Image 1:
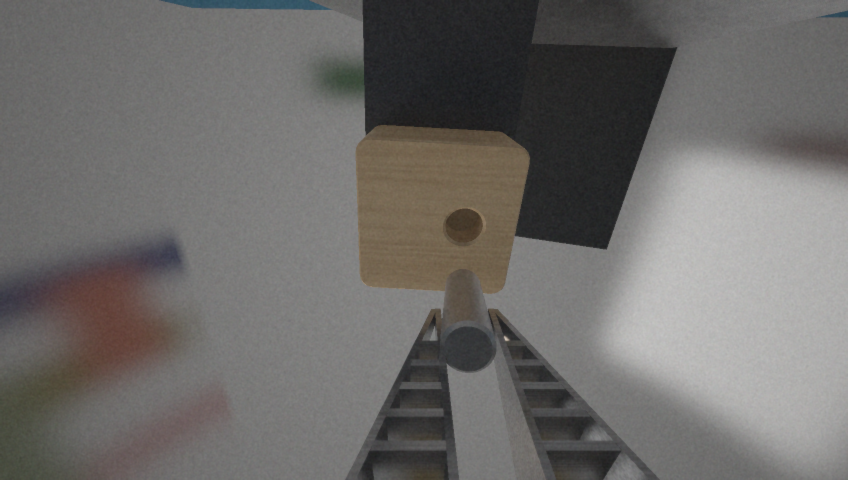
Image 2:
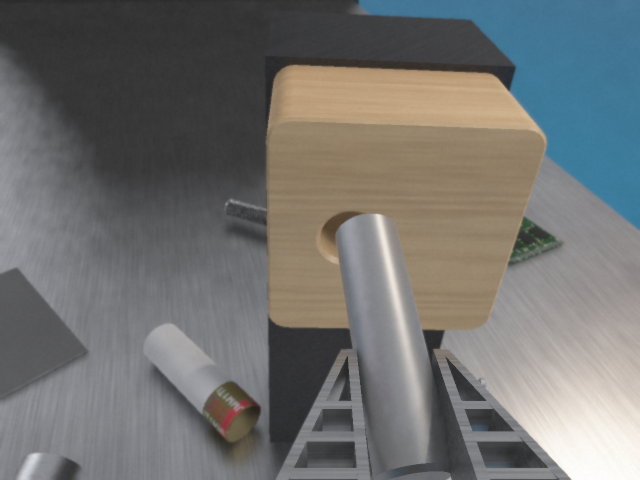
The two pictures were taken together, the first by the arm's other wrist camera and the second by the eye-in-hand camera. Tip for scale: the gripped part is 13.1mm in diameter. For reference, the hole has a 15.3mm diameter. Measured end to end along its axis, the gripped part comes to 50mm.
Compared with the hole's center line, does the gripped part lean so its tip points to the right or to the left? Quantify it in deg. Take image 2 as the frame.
left, 2°
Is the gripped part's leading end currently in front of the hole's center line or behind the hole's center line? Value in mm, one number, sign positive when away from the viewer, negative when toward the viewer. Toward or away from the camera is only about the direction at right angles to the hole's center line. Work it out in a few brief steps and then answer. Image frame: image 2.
Image 2: tip at (365,230), hole at (349,239)
Image 1: tip at (462,285), hole at (464,227)
Let g be the gap along the axis, d the offset away from image 2's camera, and s the offset to the right in image 2
s ≈ 3.8 mm
In image 2 it looks -1.5 mm out along the axis: 0.6 g + 0.8 d - 0.02 s = -1.5
In image 1 it looks 21.1 mm out along the axis: 0.42 g - 0.9 d - 0.12 s = 21.1
Solving: g = 18.2 mm, d = -15.4 mm
So: -15.4
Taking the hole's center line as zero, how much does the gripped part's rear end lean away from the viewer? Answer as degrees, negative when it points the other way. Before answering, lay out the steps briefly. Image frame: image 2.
If it were straight, the gripped part would be seen about 36° from end-on
It's seen about 54° from end-on
Its rear end leans 54 - 36 = 18° away from the viewer, so its tip points toward the viewer
So: 18
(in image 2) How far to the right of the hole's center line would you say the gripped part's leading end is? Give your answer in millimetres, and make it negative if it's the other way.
3.8
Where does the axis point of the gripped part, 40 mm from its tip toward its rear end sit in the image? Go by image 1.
(466,331)
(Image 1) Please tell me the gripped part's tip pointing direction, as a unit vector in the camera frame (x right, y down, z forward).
[0.11, -0.16, 0.98]
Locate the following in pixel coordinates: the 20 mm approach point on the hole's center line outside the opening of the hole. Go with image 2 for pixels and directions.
(356,291)
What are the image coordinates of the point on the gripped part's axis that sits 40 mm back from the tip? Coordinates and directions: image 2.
(403,419)
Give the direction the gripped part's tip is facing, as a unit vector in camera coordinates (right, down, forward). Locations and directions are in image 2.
[-0.11, -0.80, 0.59]
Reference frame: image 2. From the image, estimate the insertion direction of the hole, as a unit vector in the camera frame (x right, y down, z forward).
[-0.03, -0.59, 0.80]
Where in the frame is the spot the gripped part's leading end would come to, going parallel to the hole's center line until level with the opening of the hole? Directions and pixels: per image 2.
(358,185)
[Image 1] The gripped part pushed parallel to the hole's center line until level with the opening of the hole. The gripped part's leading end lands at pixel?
(458,260)
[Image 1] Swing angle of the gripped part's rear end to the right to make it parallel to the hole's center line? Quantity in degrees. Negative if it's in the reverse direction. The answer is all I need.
1
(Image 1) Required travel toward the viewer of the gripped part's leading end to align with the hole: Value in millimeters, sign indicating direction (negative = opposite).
15.0
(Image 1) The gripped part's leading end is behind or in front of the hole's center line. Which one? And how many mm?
behind, 15.0 mm
